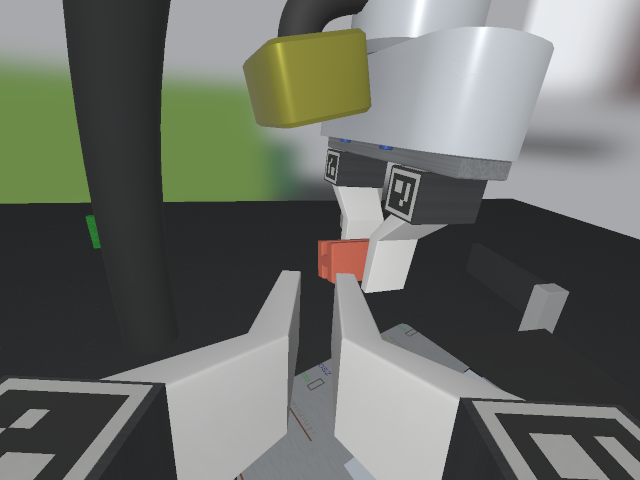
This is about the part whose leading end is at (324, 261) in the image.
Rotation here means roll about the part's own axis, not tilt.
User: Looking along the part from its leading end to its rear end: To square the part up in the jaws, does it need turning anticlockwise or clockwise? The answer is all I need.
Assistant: Clockwise
